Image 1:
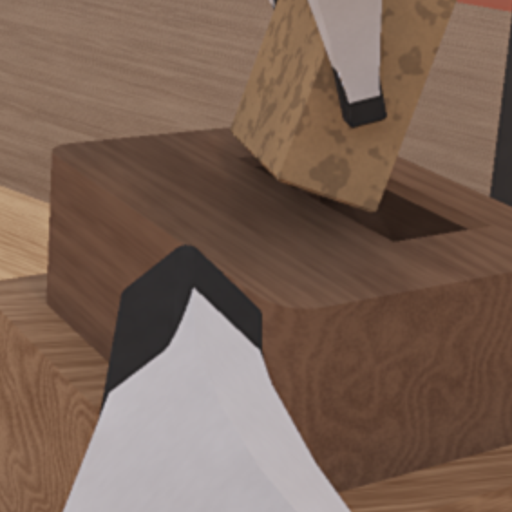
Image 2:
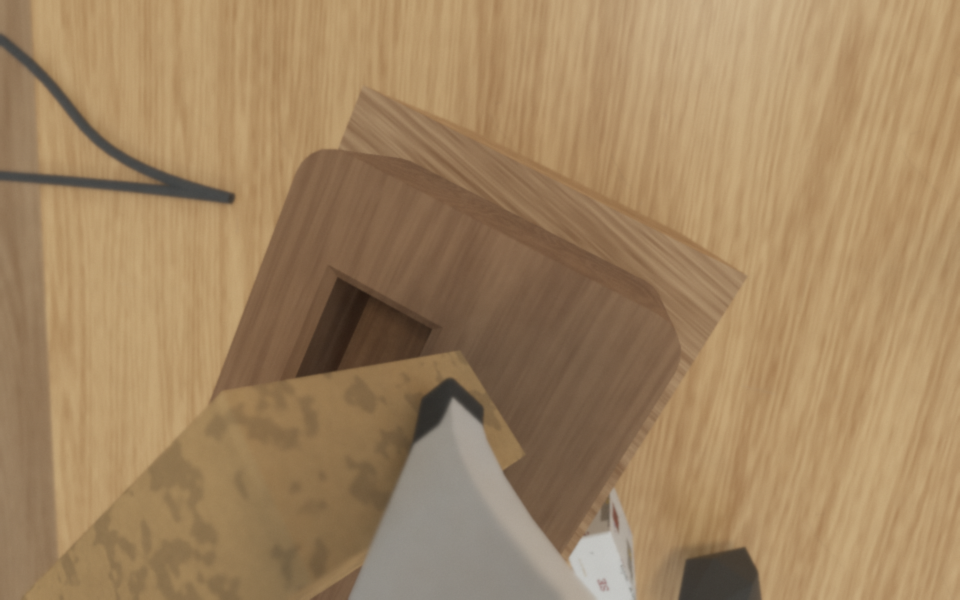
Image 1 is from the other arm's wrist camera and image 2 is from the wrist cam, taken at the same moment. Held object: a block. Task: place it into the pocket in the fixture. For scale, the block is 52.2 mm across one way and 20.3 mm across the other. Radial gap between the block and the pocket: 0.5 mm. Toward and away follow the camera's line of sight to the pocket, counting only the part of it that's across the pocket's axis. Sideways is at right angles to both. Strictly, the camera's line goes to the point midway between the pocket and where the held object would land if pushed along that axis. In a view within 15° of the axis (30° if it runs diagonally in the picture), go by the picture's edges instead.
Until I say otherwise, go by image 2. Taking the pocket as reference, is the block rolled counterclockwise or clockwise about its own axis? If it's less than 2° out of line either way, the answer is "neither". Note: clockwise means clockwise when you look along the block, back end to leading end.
Clockwise
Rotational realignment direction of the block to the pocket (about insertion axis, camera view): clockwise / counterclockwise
counterclockwise
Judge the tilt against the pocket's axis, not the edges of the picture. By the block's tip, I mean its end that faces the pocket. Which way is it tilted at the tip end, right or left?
right
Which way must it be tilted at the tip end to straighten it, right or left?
left
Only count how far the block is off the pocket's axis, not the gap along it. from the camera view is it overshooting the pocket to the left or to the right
to the right
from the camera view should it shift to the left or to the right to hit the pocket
to the left
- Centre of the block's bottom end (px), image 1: (295, 169)
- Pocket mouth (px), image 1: (356, 189)
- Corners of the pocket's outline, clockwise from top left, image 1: (249, 159), (324, 150), (477, 224), (395, 237)
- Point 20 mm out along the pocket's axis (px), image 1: (365, 100)
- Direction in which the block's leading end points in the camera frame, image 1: [-0.34, 0.94, 0.08]
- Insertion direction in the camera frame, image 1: [-0.06, 0.97, 0.24]
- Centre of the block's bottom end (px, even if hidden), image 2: (393, 475)
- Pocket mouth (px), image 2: (329, 419)
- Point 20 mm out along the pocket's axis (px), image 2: (273, 464)
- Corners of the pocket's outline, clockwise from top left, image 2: (332, 278), (429, 331), (325, 546), (242, 494)
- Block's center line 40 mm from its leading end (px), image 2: (200, 562)
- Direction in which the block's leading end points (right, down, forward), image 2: [0.50, 0.00, 0.87]
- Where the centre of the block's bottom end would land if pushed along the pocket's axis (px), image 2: (405, 459)
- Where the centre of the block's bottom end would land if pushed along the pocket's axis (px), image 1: (292, 200)
